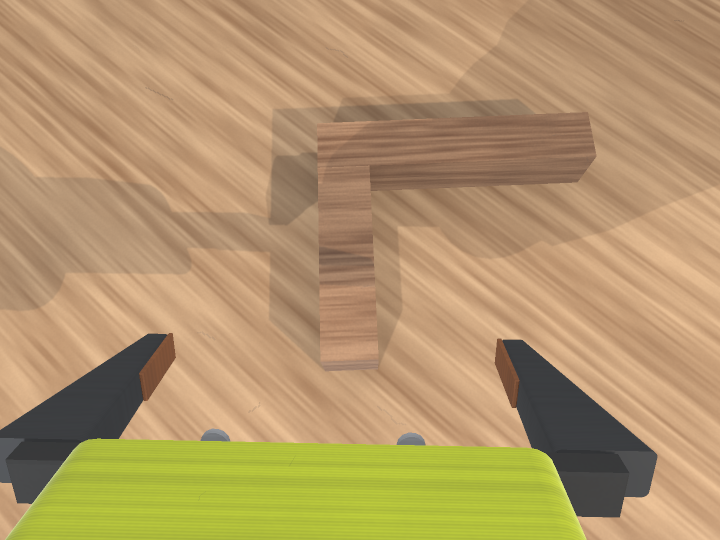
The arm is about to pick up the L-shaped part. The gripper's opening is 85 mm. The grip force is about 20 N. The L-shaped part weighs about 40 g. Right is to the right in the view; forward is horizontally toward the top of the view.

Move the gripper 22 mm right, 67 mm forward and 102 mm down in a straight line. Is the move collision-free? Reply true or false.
false
